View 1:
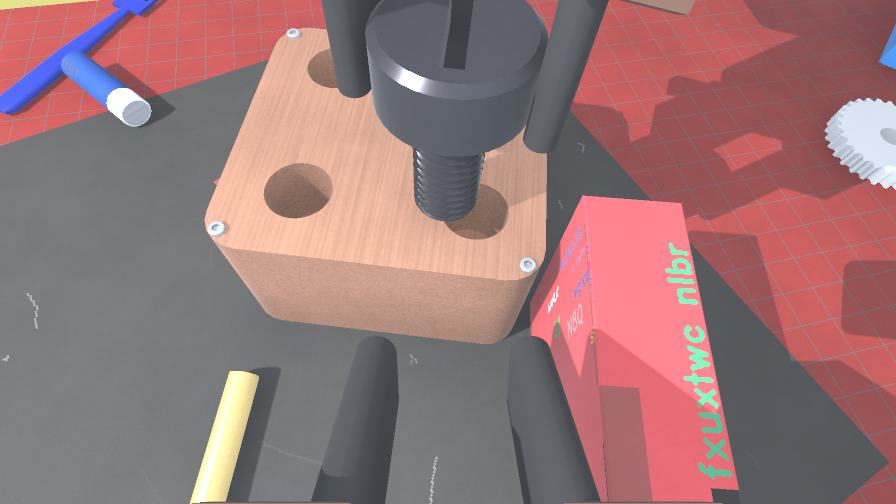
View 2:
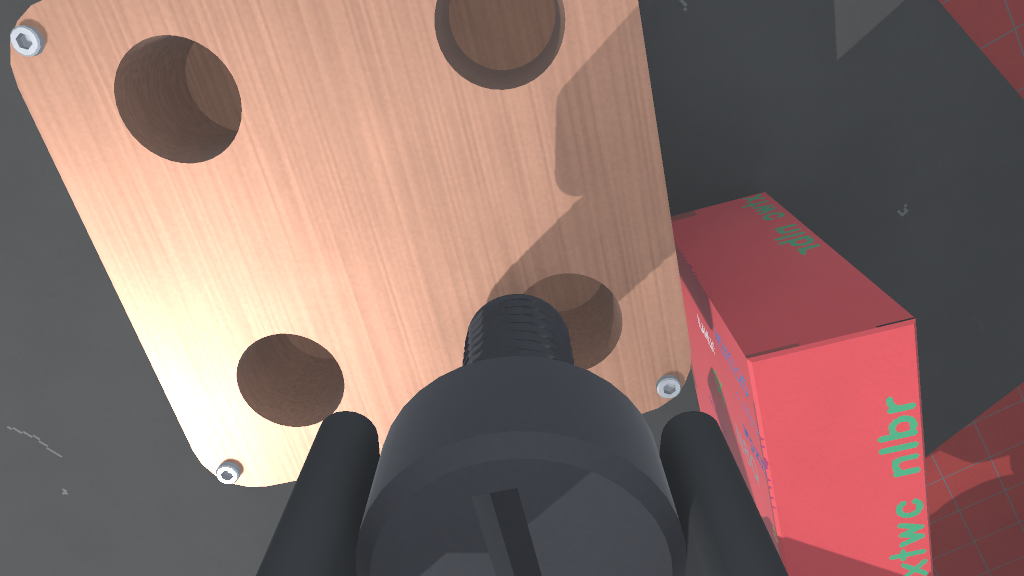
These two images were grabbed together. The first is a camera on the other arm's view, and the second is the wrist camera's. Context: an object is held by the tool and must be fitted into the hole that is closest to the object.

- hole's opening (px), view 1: [475, 210]
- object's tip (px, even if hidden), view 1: [445, 196]
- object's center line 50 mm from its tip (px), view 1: [455, 65]
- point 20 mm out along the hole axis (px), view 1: [481, 170]
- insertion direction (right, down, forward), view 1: [-0.05, 0.48, 0.88]
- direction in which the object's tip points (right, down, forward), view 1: [-0.05, 0.48, 0.88]
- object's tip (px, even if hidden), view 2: [517, 339]
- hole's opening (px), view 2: [567, 324]
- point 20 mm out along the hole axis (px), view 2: [575, 376]
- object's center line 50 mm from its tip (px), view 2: [520, 520]
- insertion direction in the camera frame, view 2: [0.00, -0.39, 0.92]
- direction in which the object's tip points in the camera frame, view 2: [0.00, -0.39, 0.92]
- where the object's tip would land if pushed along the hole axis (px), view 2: [517, 329]
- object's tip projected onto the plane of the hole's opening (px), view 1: [445, 203]
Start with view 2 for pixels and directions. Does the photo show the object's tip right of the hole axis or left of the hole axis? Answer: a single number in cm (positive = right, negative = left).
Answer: -1.0
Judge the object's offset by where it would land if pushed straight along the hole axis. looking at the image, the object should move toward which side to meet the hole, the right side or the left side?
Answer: the right side
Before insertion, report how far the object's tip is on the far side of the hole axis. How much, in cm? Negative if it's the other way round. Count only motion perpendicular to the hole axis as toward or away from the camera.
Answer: 0.0
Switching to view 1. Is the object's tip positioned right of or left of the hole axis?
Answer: left
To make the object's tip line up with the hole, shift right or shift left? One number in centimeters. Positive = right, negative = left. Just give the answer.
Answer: 1.0
